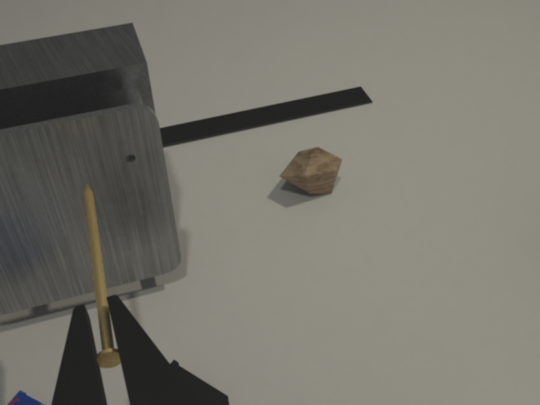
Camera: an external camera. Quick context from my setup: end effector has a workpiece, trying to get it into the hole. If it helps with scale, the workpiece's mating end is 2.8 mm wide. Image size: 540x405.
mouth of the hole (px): (130, 158)
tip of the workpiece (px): (87, 184)
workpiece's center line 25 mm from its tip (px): (94, 243)
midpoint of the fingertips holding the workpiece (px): (97, 306)
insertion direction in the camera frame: [-0.31, -0.65, 0.69]
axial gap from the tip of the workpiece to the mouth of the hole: 12 mm
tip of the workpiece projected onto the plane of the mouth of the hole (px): (82, 159)
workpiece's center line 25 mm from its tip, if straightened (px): (98, 242)
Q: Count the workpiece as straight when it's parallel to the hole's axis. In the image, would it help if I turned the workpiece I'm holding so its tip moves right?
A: No
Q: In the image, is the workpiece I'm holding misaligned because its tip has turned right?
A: Yes
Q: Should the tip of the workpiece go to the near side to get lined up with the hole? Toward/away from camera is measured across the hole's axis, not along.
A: no
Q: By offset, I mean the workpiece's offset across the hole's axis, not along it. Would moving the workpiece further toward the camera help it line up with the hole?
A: No
